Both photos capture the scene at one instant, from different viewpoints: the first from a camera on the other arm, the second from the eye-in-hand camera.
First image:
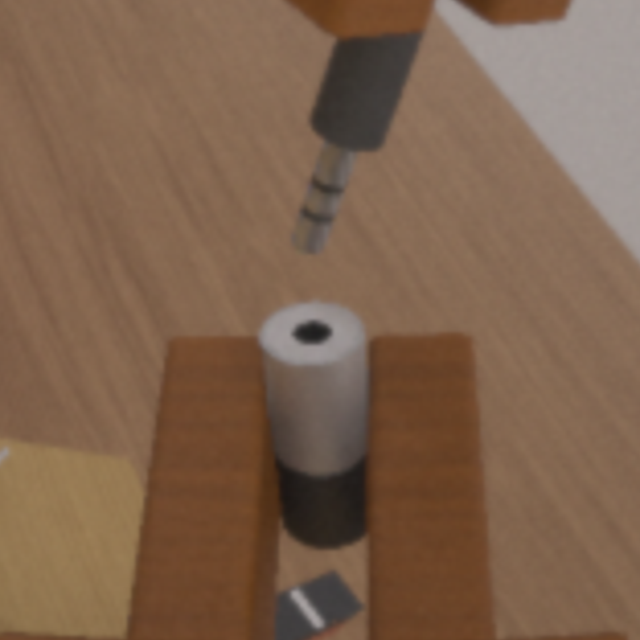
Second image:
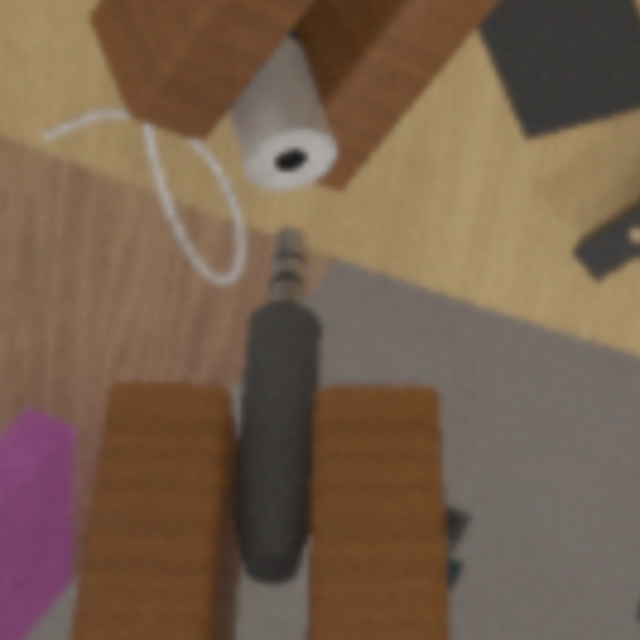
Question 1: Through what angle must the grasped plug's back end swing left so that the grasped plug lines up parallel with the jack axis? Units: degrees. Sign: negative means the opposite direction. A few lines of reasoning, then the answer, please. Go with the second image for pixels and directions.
Leading end at (290, 235)
30 mm back along its center line: (277, 444)
If it were straight, that would be at (365, 468)
The difference has a component of 73.8 px left
At about 10.32 px/mm, that's 73.8 / 10.32 = 7.2 mm
Its back end leans asin(7.2 / 30) = 14° that way, so its leading end points right
So: -14
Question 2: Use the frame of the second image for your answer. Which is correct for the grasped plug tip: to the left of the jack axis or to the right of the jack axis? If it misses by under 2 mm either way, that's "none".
left
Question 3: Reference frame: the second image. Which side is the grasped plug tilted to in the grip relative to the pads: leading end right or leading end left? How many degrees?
0 degrees
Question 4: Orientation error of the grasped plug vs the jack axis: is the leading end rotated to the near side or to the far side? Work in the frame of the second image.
far side
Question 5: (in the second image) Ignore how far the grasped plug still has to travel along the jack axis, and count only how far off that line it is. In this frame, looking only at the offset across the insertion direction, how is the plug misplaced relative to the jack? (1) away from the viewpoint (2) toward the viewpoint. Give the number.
1
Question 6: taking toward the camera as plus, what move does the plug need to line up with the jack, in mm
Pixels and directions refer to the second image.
+2.5 mm
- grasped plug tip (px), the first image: (305, 247)
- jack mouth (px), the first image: (312, 333)
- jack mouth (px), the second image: (291, 160)
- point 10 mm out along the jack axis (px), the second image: (313, 229)
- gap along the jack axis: 8.1 mm
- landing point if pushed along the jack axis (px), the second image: (273, 180)
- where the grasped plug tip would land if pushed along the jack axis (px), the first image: (310, 311)
